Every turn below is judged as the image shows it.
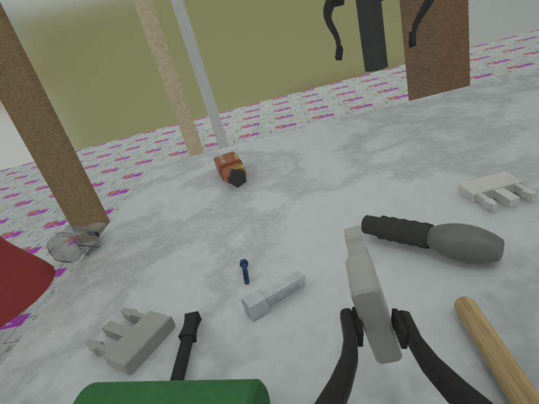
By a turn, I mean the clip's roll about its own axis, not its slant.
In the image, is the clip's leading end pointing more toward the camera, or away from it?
away
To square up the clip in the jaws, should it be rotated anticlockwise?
no
